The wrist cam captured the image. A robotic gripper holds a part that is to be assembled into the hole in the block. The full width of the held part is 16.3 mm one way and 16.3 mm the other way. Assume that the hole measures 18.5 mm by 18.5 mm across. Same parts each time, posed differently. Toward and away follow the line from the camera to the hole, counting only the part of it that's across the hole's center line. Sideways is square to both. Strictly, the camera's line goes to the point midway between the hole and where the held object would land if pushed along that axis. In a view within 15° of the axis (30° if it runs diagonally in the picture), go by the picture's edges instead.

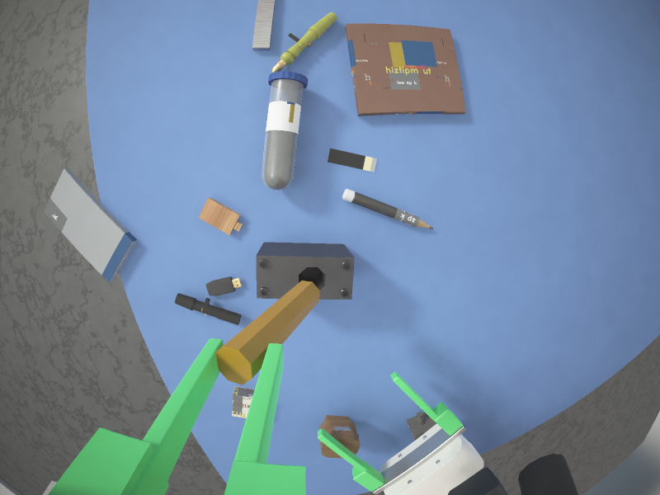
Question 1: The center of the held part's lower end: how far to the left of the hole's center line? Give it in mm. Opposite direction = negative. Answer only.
+4.4
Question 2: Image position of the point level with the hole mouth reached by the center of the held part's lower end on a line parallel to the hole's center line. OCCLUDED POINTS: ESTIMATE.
(305, 280)

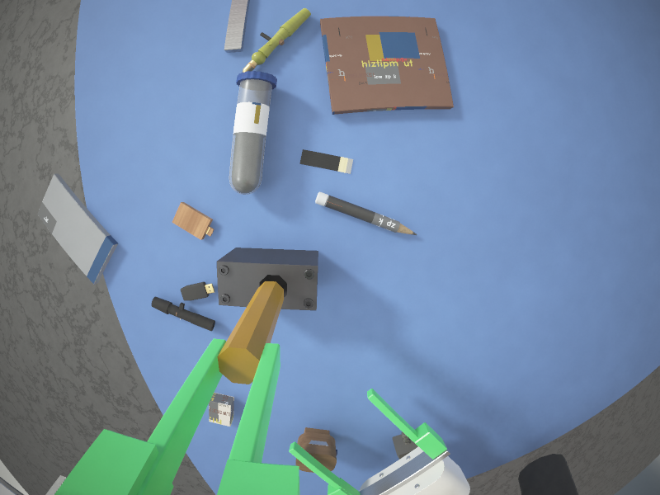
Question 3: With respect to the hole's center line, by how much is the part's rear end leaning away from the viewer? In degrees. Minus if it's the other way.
0
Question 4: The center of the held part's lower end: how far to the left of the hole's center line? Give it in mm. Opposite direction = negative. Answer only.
0.0
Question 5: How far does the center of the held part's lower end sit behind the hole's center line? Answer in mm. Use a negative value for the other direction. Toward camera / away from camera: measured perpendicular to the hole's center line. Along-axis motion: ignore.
0.0
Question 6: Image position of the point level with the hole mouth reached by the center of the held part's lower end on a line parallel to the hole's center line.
(273, 288)

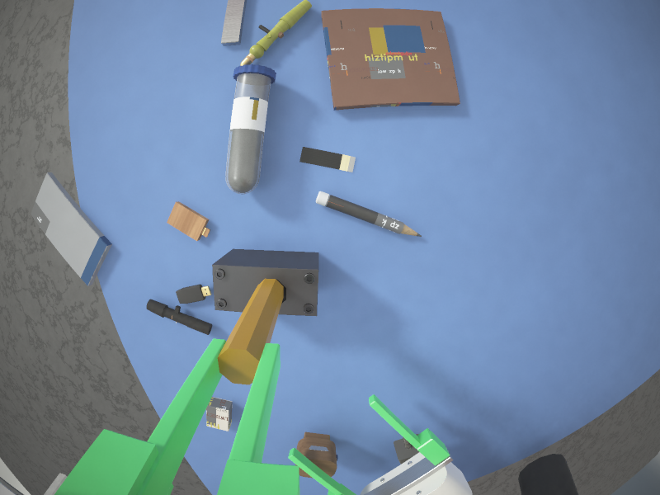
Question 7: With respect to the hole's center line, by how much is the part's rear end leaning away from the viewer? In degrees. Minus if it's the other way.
+1
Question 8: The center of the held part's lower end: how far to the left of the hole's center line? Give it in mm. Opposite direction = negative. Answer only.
+1.2
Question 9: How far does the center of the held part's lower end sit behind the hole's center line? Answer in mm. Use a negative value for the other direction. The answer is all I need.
-1.2
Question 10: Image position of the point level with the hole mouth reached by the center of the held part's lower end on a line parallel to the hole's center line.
(270, 290)

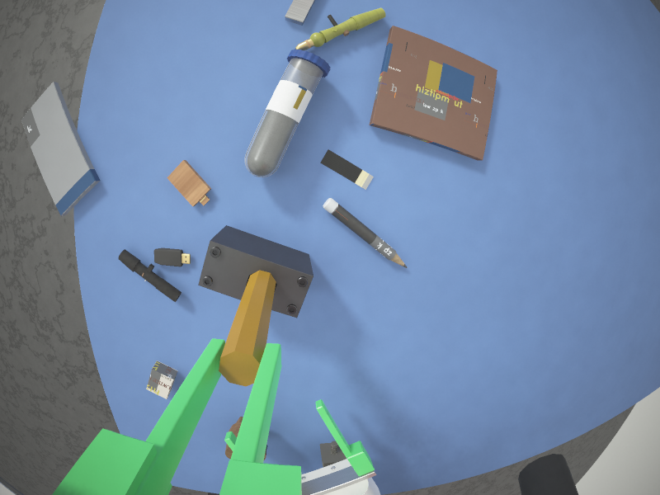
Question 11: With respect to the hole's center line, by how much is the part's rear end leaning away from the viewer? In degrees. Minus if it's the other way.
+2
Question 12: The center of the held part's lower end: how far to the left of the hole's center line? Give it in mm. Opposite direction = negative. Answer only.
-0.2
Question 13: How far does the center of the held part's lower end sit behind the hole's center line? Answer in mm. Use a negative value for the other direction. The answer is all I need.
-1.9
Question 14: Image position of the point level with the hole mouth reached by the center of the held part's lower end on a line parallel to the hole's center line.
(262, 282)

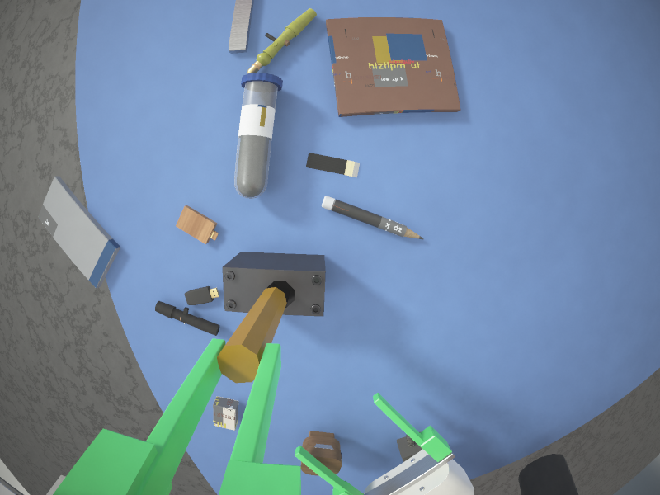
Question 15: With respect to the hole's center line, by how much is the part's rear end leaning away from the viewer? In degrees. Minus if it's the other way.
-3
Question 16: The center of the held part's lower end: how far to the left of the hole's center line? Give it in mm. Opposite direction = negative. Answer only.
+2.9
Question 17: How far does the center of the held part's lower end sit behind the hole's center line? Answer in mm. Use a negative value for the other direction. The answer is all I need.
+2.3
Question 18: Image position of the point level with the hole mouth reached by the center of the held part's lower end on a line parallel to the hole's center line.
(274, 295)

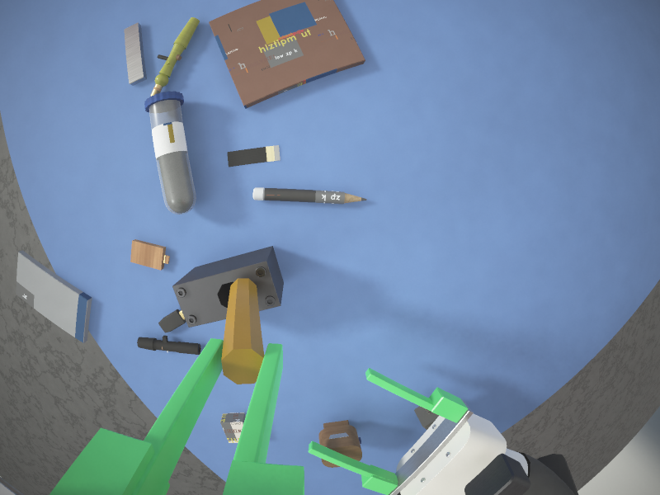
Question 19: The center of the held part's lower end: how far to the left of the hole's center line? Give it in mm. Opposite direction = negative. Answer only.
-4.9
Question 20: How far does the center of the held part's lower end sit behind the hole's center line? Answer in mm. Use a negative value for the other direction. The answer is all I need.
-9.1
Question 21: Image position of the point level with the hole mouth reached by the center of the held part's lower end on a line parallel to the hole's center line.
(244, 288)

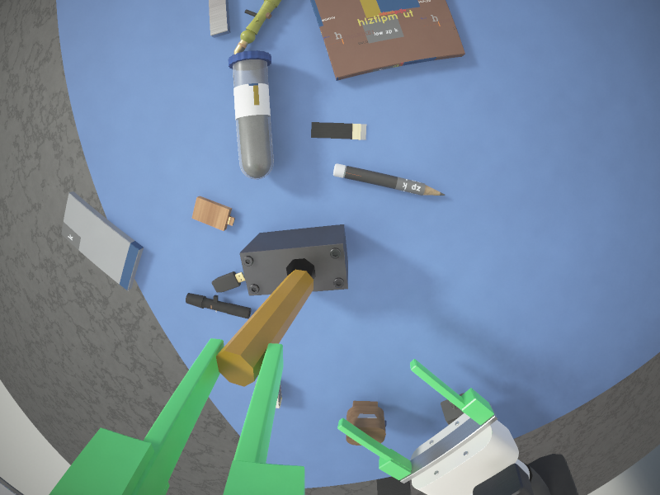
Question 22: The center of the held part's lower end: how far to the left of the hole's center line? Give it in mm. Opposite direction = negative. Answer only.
-1.9
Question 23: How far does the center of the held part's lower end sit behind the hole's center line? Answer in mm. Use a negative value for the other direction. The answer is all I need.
+1.0
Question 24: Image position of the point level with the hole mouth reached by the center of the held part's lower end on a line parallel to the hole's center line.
(303, 274)

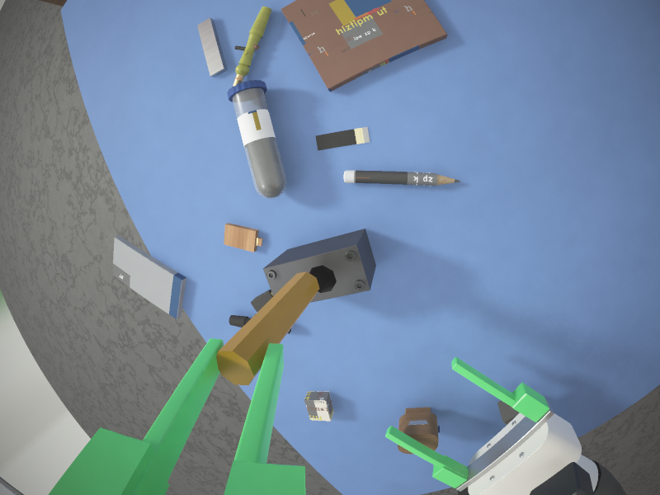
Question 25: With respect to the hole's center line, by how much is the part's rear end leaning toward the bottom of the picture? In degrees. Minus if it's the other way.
+1
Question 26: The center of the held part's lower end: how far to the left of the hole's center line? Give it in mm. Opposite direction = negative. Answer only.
+5.4
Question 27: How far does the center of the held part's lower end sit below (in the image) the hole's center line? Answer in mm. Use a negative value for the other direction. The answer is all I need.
-2.8
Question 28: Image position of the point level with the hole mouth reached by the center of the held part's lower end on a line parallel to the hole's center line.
(313, 274)
